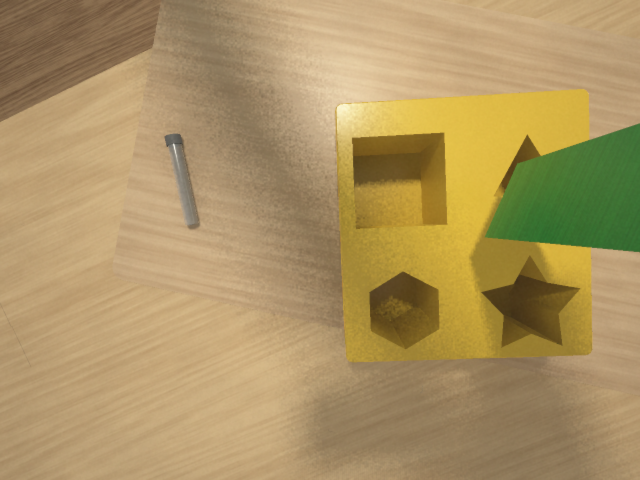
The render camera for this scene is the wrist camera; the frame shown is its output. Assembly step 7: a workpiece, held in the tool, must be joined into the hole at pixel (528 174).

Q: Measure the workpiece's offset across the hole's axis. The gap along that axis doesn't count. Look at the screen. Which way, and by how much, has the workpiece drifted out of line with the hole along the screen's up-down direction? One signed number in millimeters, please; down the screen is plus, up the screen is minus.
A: +18.3 mm

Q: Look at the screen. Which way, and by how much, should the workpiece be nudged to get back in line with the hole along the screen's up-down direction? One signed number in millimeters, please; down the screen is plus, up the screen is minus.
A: -18.3 mm

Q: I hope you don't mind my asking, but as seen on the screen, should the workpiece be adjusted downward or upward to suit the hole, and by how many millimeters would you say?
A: Upward, 18.3 mm

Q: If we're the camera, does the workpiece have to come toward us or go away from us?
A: away from us

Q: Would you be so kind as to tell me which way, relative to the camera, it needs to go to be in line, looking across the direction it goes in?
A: Away from the camera

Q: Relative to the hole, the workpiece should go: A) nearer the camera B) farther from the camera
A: B

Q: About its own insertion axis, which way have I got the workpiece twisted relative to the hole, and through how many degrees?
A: Counterclockwise, through 5 degrees.

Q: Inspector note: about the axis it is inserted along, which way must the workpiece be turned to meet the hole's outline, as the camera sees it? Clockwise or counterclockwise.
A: clockwise

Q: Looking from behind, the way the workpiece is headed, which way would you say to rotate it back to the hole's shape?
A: Clockwise.
